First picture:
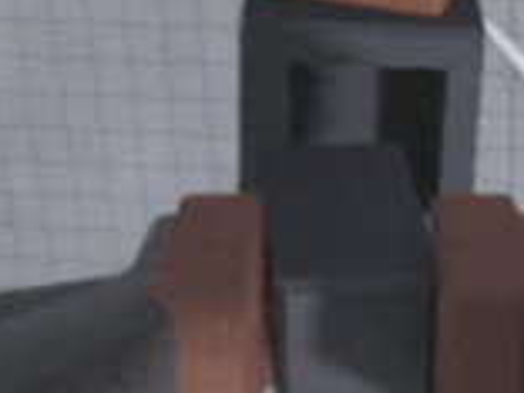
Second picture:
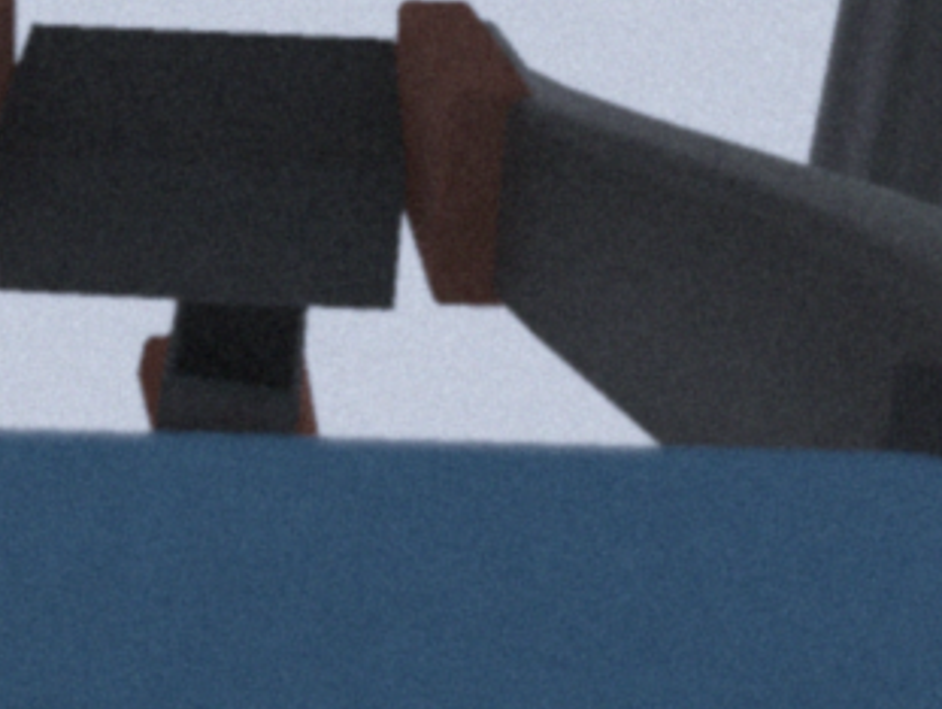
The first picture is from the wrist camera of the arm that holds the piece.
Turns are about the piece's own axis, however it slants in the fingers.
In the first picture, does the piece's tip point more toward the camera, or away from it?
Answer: Away
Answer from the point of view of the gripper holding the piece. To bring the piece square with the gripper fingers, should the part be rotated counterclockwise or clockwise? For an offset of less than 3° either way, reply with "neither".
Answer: neither
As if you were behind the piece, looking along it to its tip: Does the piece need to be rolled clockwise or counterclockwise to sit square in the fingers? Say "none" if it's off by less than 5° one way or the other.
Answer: none
